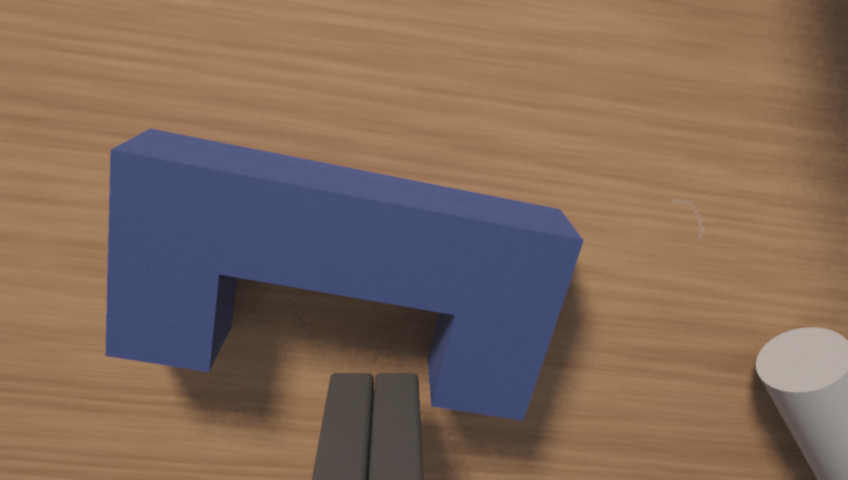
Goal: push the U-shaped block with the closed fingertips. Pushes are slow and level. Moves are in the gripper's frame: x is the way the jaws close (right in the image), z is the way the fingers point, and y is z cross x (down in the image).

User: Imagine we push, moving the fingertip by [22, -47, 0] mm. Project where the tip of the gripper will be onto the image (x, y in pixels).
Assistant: [514, 152]

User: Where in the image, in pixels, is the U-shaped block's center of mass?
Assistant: [346, 262]

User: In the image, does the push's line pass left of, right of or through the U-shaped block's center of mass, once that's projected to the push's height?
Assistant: Right of it

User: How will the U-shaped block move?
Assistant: It slides, and turns counterclockwise by about 45° (seen from above).

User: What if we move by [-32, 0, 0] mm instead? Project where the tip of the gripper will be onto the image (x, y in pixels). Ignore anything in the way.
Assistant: [198, 401]
